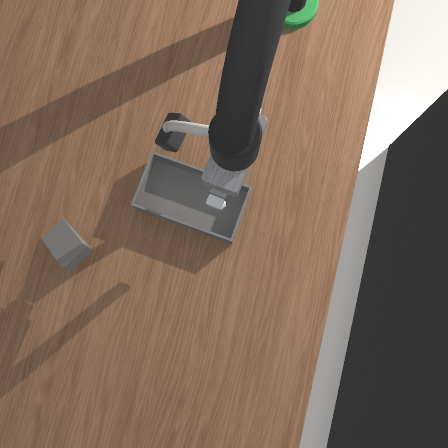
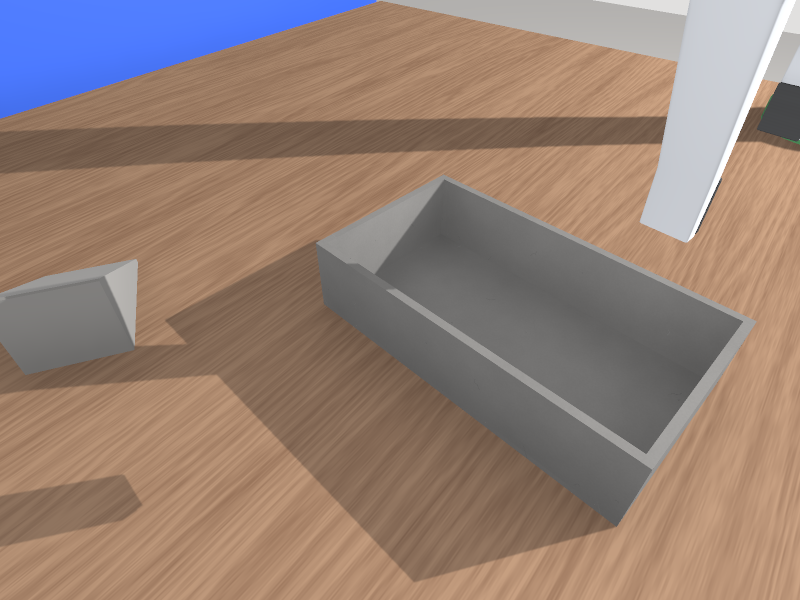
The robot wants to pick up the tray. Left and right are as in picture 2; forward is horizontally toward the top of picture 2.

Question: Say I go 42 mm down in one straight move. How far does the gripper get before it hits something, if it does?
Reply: All the way
